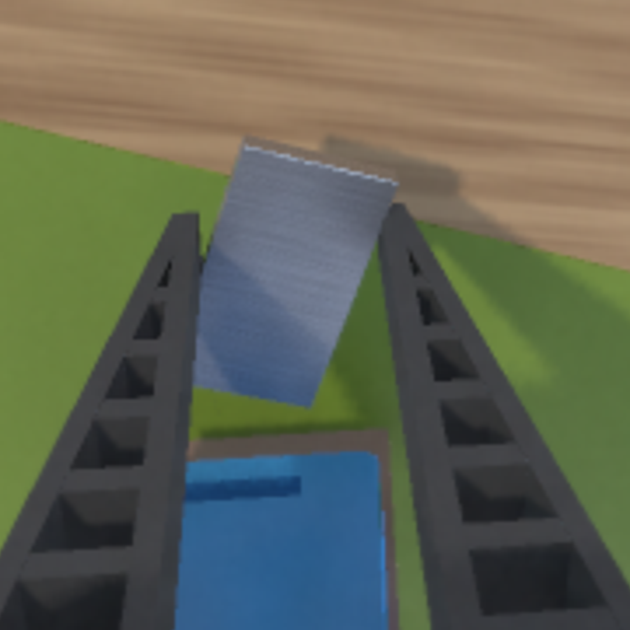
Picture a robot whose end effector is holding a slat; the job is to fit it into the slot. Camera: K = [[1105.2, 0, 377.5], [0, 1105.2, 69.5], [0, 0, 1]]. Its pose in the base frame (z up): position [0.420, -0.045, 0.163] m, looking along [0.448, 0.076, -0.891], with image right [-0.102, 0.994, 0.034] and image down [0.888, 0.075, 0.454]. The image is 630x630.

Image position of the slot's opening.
(229, 489)
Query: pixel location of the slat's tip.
(239, 387)
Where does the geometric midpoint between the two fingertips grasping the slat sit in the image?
(290, 233)
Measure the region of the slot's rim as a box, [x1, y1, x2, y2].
[156, 475, 301, 504]
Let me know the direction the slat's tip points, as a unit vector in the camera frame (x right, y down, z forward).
[-0.32, 0.87, 0.38]
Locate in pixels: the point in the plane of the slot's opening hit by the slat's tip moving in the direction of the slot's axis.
(252, 475)
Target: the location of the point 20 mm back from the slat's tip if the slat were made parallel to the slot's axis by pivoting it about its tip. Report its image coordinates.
(225, 285)
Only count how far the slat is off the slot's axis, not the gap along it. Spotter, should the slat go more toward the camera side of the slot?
Yes
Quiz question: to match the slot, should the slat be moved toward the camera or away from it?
Toward it
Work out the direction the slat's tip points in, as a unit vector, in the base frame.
[0.97, -0.22, 0.05]
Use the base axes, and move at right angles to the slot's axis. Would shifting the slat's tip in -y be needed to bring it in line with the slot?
yes
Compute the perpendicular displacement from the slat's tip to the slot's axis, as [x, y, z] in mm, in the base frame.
[0.5, -3.5, 2.8]
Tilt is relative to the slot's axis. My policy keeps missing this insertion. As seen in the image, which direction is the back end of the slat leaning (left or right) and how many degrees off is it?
Right, 22 degrees
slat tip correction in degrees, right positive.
22
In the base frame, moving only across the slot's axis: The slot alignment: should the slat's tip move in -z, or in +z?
+z
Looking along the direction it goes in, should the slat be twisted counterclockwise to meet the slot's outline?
No.
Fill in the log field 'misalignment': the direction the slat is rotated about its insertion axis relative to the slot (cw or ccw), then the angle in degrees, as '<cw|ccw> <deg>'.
ccw 4
